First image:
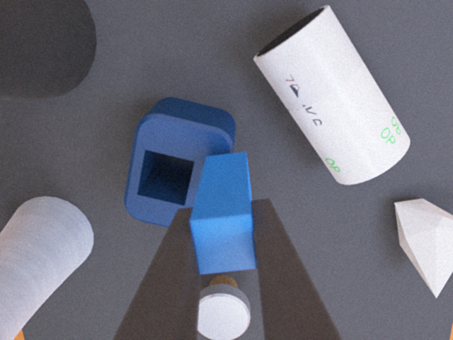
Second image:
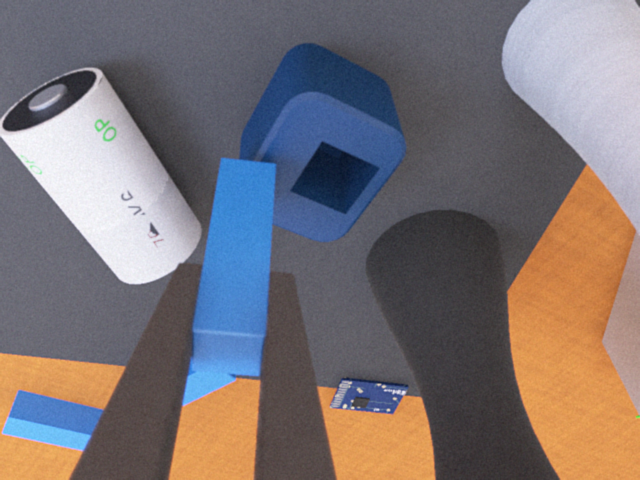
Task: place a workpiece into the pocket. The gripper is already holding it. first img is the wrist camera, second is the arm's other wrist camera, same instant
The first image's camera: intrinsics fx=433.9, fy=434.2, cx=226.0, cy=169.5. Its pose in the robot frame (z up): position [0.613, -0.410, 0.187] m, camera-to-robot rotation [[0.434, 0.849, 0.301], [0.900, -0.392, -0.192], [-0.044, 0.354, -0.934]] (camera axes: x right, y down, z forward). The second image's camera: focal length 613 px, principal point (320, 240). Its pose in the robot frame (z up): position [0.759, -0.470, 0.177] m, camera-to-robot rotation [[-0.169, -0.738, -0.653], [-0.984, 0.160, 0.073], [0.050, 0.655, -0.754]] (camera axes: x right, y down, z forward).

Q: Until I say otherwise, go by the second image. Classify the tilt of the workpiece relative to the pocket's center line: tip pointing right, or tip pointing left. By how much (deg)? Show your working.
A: Tip at (246, 181)
50 mm back along its center line: (230, 322)
If it were straight, that would be at (237, 314)
The difference has a component of 8.0 px left
At about 4.58 px/mm, that's 8.0 / 4.58 = 1.7 mm
Its back end leans asin(1.7 / 50) = 2° that way, so its tip points right
Answer: right, 2 deg
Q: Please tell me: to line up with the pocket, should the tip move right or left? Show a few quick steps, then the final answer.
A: Tip at (246, 181), pocket at (334, 179)
Gap along the axis ≈ 3.5 mm
Pushed straight in, it lands at (247, 173)
Its miss has a component of 86.9 px left
Scale that way ≈ 3.5 px/mm
Offset = 86.9 / 3.5 = 24.8 mm
Answer: right
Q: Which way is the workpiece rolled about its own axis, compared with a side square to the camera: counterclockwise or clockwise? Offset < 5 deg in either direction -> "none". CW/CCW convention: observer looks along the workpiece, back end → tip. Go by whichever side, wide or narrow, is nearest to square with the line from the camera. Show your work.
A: Across its tip, its midline runs from (220, 178) to (273, 184)
Square to the camera, that would run from (220, 177) to (273, 184)
So it's rolled about 1° counterclockwise
Answer: none
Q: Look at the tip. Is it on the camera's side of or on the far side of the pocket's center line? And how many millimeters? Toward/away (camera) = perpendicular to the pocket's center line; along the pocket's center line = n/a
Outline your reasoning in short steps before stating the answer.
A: The second image: tip at (246, 181), pocket at (334, 179)
The first image: tip at (228, 172), pocket at (165, 178)
Let g be the gap along the axis, d the offset away from the second image's camera, and s the offset to the right in the second image
s ≈ -24.9 mm
In the second image it looks -2.5 mm out along the axis: 0.58 g + 0.81 d + 0.1 s = -2.5
In the first image it looks -11.8 mm out along the axis: 0.41 g - 0.68 d + 0.6 s = -11.8
Solving: g = 3.5 mm, d = -2.5 mm
Answer: camera's side, 2.5 mm
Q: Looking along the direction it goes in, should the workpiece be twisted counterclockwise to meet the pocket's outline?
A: No.
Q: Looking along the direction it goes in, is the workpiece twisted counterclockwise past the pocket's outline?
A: Yes.
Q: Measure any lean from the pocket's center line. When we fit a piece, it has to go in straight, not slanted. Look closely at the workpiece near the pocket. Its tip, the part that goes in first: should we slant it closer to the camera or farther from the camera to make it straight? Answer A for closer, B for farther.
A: B
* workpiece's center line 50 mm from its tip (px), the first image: (225, 230)
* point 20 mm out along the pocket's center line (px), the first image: (155, 200)
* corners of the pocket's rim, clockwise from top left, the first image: (145, 149), (194, 161), (184, 206), (136, 194)
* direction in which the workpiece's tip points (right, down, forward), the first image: [0.02, -0.30, 0.95]
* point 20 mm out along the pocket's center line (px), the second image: (339, 223)
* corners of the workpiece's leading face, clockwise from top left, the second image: (221, 156), (275, 163), (270, 203), (219, 198)
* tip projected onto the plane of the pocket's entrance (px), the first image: (229, 169)
